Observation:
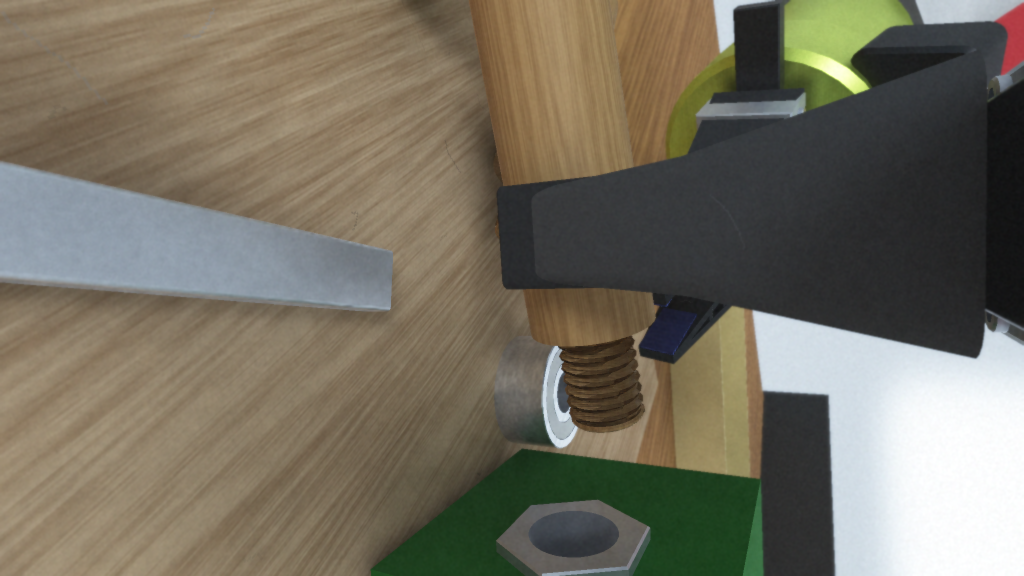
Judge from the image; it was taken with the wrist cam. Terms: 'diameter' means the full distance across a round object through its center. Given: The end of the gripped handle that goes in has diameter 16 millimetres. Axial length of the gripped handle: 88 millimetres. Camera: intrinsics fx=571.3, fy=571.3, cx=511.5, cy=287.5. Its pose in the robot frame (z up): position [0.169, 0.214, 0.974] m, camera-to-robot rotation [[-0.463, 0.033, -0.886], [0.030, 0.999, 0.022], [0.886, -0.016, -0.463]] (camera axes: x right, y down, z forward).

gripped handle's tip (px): (607, 415)
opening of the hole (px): (573, 532)
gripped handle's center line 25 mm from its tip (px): (589, 303)
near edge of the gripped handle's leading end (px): (610, 432)
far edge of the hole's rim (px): (573, 510)
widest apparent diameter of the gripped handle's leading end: 69 px
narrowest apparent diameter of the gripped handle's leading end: 31 px
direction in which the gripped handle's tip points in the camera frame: [0.19, 0.96, 0.21]
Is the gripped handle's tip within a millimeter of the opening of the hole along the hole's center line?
no
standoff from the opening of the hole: 18.8 mm
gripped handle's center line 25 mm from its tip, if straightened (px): (601, 298)
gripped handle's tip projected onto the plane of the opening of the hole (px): (612, 501)
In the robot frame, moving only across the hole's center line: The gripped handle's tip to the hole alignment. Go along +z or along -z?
-z
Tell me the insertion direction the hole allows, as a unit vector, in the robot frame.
[-0.07, 1.00, 0.00]
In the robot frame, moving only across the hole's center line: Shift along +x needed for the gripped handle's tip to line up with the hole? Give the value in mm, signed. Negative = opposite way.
14.9
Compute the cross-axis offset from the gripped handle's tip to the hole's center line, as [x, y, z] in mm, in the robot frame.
[14.9, 1.1, -3.0]
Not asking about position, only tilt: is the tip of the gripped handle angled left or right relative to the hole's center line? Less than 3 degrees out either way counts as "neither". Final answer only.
right
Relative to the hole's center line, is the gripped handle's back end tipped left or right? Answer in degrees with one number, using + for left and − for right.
6
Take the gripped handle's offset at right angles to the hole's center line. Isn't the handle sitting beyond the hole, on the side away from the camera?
Yes
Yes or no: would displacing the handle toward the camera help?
Yes
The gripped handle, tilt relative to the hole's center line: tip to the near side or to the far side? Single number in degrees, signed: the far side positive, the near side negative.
8
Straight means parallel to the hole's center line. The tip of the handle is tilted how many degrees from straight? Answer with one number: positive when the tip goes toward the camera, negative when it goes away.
-8°
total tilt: 10 degrees
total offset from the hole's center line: 15.3 mm
